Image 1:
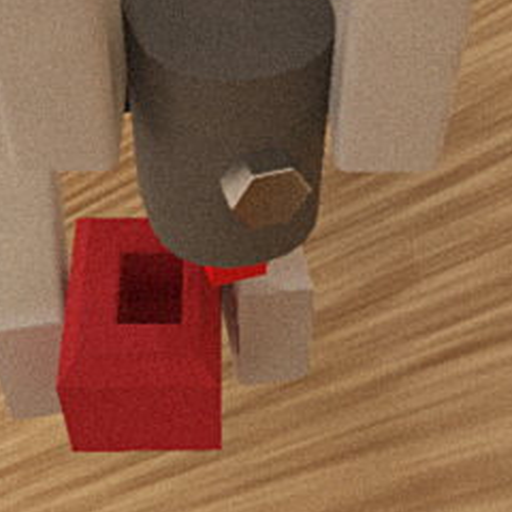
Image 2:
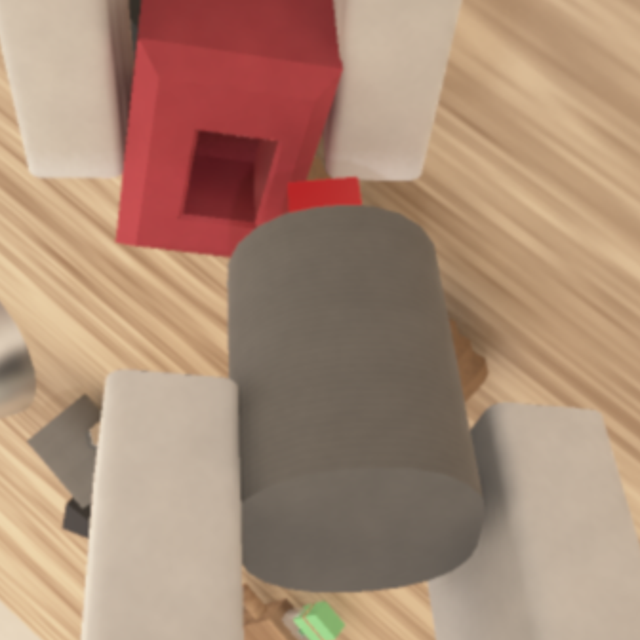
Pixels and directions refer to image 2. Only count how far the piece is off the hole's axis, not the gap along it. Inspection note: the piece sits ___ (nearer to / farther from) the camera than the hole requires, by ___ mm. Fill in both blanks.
Farther from, 0.8 mm

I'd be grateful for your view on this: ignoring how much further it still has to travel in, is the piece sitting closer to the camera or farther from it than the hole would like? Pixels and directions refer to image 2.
farther

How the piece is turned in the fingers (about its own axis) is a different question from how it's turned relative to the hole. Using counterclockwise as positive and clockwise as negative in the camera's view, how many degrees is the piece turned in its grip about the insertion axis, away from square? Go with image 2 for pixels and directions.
+17°

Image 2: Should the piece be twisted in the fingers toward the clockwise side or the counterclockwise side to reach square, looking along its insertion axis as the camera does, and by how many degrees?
the clockwise side, 17 degrees

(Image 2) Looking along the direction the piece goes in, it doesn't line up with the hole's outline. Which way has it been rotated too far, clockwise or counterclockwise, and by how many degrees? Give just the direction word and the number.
counterclockwise 17

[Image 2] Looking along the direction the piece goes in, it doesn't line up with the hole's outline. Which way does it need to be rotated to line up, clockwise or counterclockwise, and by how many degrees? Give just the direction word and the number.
clockwise 17

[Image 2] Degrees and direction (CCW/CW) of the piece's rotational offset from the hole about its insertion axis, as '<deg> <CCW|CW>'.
17 CCW

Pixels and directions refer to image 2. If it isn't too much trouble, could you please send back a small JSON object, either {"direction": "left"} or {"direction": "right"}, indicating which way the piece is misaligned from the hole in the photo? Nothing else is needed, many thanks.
{"direction": "right"}

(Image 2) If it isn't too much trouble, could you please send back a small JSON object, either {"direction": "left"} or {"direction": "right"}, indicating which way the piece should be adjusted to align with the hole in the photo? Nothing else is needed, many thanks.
{"direction": "left"}

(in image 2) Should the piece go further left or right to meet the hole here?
left
